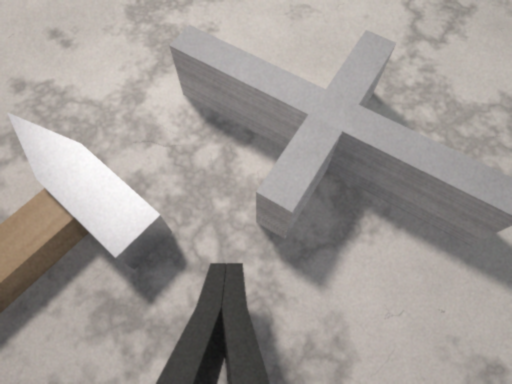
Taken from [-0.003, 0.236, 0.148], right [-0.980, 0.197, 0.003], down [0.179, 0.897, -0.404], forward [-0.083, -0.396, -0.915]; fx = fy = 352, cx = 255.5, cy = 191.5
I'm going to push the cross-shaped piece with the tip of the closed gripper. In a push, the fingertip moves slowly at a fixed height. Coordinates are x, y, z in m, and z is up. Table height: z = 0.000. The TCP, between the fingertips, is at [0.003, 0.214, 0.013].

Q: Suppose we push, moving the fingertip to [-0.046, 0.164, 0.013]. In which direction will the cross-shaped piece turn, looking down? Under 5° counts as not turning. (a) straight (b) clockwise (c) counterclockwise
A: a

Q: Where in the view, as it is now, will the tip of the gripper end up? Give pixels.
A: [318, 150]
